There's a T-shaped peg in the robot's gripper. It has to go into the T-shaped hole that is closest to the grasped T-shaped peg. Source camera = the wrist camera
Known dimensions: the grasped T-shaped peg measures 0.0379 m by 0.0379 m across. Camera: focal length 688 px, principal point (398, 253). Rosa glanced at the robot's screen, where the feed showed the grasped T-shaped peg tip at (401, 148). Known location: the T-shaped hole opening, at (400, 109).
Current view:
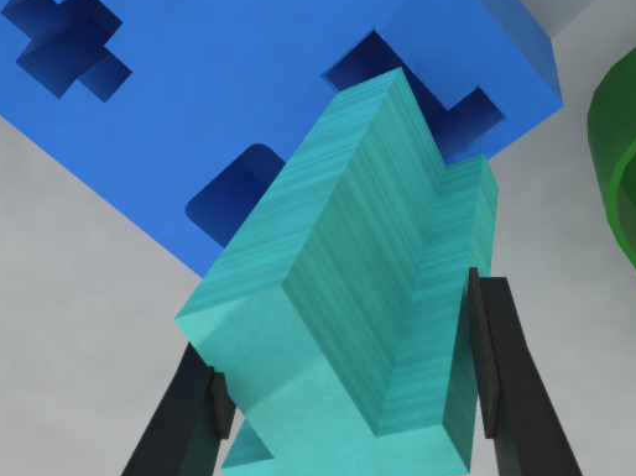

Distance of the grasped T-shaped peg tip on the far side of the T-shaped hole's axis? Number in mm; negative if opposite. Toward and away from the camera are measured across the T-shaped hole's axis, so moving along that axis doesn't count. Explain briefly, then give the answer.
Tip at (401, 148), T-shaped hole at (400, 109)
Gap along the axis ≈ 10.0 mm
Pushed straight in, it lands at (405, 131)
Its miss has a component of 19.3 px to the far side
Scale that way ≈ 3.51 px/mm
Offset = 19.3 / 3.51 = 5.5 mm
So: +5.5
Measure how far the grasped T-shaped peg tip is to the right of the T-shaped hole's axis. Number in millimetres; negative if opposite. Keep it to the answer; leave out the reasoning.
+2.7
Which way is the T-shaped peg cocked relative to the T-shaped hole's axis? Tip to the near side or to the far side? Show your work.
If it were straight, the T-shaped peg would be seen about 28° from end-on
It's seen about 25° from end-on
Its tail end leans 28 - 25 = 3° to the near side, so its tip points to the far side
So: far side
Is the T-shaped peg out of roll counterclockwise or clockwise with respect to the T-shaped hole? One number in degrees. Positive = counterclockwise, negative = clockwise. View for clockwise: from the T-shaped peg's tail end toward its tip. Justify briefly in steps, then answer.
Across its tip, its midline runs from (368, 79) to (431, 210)
Matched to the T-shaped hole, that would run from (350, 91) to (449, 201)
So it's rolled about 17° clockwise
So: -17
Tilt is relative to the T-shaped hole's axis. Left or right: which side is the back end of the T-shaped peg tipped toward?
Left
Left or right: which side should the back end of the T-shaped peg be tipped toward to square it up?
Right
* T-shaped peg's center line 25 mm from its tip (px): (382, 193)
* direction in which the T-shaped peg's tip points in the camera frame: [0.17, -0.53, 0.83]
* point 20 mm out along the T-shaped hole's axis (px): (390, 144)
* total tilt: 5°
